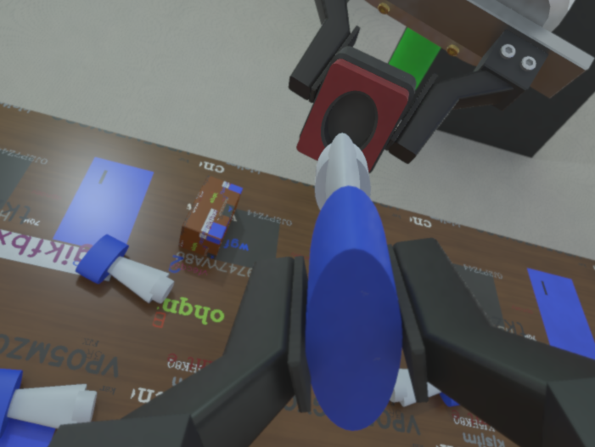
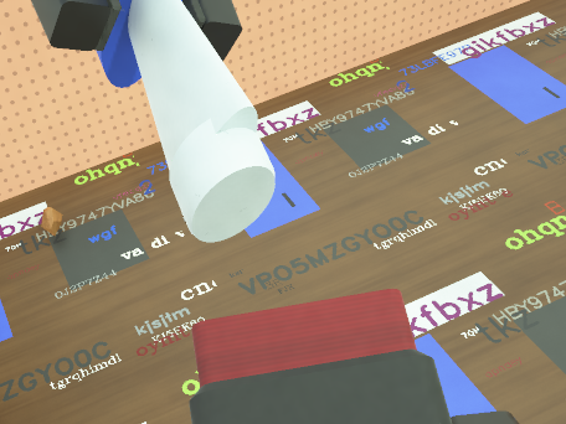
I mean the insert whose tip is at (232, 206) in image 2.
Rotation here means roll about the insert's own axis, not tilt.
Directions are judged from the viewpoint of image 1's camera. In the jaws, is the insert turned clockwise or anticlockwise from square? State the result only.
clockwise
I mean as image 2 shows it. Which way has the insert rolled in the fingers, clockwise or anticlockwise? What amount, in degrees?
anticlockwise, 6.8°
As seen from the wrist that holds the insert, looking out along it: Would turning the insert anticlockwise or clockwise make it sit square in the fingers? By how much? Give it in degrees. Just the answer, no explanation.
anticlockwise, 6.8°
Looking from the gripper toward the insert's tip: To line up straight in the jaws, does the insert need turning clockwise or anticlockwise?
anticlockwise
